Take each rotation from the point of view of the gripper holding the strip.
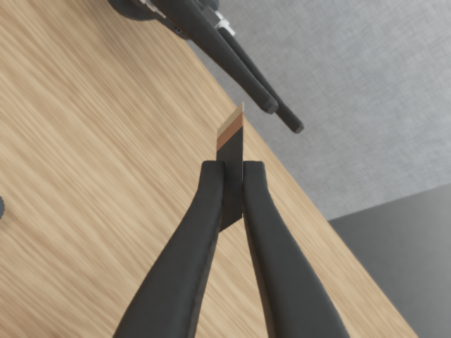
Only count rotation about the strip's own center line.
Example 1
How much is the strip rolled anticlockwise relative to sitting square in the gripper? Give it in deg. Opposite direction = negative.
-30
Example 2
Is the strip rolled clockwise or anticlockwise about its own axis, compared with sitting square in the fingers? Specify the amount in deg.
clockwise, 30°
